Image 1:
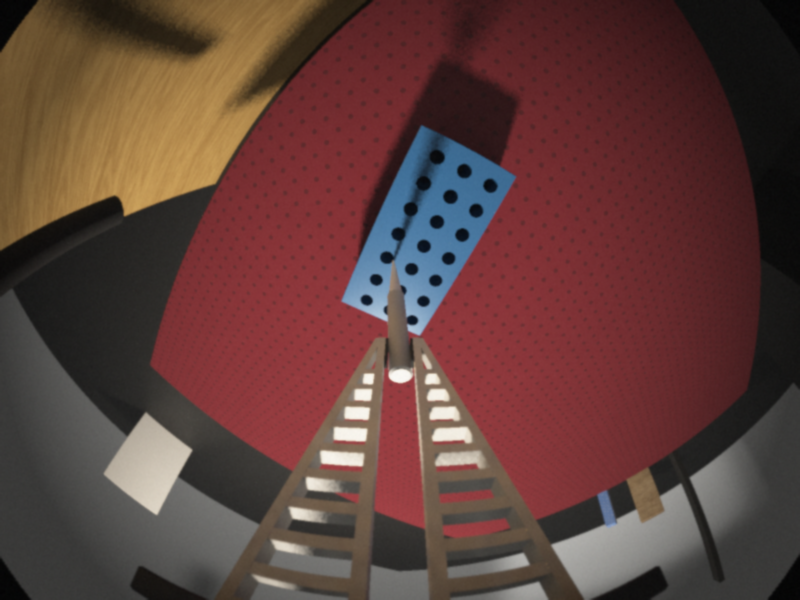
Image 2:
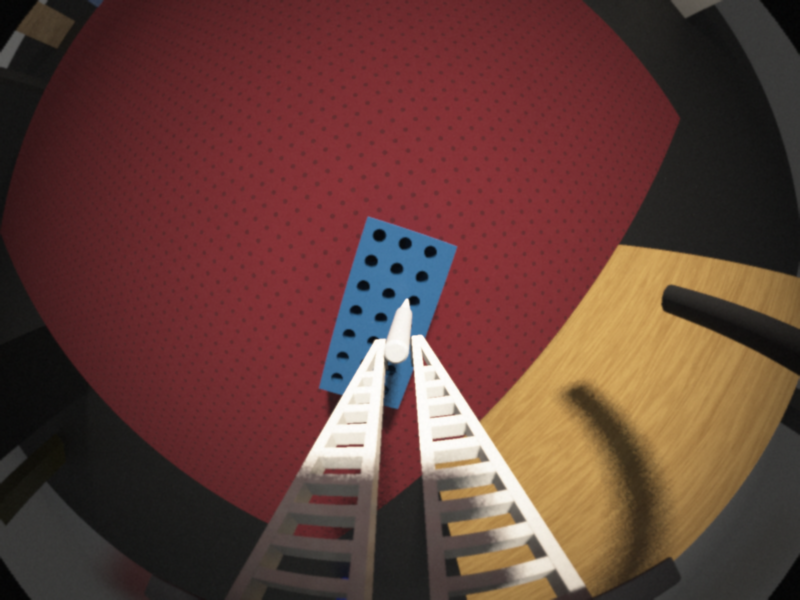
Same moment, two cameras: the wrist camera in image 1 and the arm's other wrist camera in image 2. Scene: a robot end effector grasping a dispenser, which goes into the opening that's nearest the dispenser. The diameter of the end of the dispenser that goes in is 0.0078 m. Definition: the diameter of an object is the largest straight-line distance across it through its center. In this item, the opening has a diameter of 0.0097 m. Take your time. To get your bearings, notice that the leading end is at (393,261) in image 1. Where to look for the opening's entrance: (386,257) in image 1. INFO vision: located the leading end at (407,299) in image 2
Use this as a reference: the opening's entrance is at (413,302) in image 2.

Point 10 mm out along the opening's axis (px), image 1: (384,263)
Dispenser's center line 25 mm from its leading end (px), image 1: (394,278)
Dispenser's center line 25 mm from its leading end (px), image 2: (405,307)
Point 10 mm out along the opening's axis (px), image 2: (415,305)
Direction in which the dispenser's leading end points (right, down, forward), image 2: [0.07, -0.20, 0.98]
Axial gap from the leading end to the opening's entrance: 0.3 mm
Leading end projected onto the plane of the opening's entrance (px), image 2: (407,299)
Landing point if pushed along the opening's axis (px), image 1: (393,261)
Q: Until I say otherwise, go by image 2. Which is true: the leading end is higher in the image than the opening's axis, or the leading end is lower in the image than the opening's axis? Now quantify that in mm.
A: 1.8 mm higher
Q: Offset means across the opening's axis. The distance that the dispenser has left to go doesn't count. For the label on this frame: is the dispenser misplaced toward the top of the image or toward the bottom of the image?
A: Top
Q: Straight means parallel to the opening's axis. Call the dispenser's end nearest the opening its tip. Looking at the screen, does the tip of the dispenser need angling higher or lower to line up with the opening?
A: Higher
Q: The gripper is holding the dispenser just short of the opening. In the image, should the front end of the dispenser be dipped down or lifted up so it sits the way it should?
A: up
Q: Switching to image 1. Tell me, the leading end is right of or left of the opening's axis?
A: Right
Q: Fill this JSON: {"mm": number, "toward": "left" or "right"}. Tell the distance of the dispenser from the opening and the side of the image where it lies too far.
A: {"mm": 5.1, "toward": "right"}
